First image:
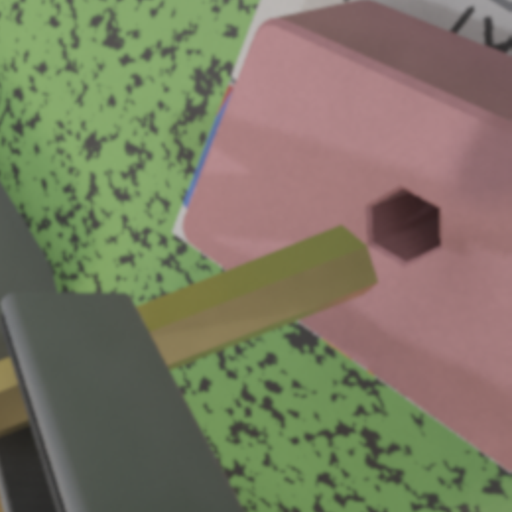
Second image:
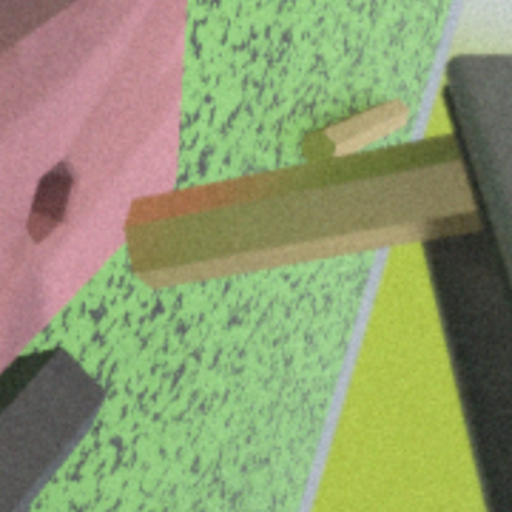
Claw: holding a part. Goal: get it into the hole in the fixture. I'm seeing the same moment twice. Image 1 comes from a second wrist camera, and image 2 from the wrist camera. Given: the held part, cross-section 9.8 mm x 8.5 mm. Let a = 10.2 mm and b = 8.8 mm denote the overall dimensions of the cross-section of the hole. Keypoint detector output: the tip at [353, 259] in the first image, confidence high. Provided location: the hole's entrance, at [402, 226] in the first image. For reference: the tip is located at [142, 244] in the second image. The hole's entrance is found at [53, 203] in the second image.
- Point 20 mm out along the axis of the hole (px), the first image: [302, 263]
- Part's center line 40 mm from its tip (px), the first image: [55, 377]
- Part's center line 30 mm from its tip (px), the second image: [421, 190]
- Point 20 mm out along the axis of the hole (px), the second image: [214, 262]
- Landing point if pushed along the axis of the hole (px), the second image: [44, 208]
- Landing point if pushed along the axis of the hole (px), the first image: [413, 236]

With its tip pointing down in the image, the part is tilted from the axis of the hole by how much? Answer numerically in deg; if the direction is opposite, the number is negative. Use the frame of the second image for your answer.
28.5

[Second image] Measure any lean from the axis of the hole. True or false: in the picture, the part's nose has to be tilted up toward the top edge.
True

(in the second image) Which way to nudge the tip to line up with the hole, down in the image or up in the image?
Up

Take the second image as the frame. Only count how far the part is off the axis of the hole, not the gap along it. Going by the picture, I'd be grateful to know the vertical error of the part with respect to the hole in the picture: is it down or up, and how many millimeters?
Down, 0.8 mm

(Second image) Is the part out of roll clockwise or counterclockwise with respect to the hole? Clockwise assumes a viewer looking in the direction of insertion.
Counterclockwise

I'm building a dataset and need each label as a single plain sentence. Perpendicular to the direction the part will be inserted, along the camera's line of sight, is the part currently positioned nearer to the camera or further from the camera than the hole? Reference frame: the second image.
It is positioned nearer to the camera.

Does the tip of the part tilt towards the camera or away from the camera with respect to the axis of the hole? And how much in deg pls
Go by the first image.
Towards, 28.7°

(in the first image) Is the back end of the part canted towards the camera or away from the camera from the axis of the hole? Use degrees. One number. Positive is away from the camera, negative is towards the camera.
28.7
